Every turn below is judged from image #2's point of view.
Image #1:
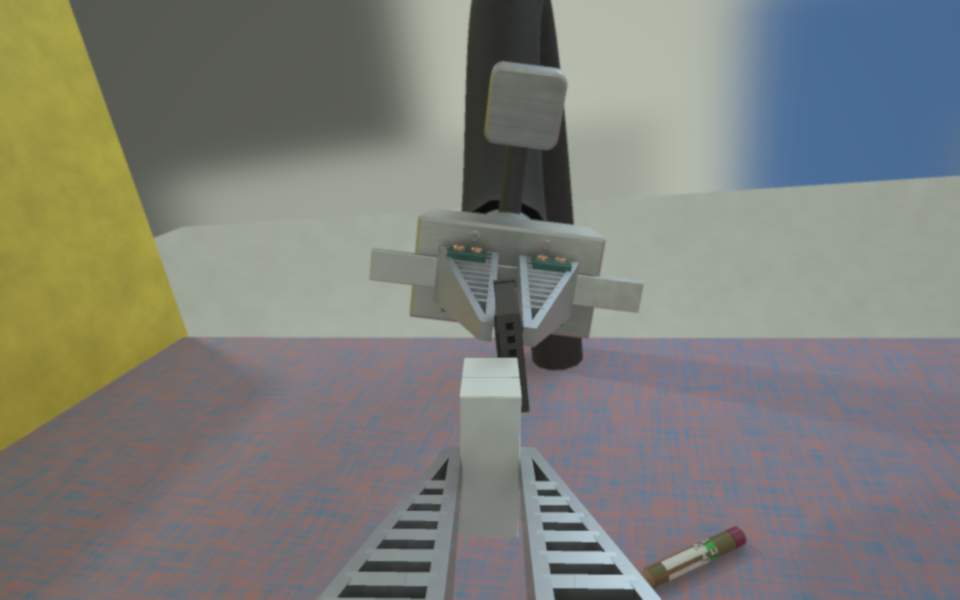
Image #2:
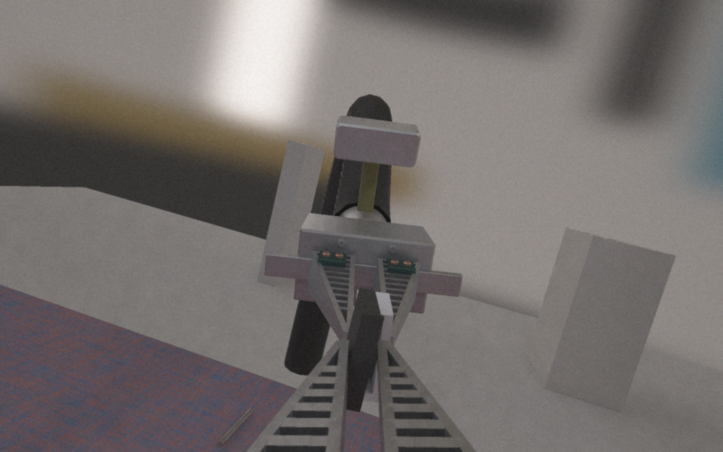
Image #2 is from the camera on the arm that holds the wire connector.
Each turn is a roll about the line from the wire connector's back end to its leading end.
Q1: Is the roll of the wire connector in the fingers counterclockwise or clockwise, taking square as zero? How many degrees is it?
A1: 13 degrees clockwise
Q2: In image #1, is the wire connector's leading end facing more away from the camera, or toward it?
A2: toward
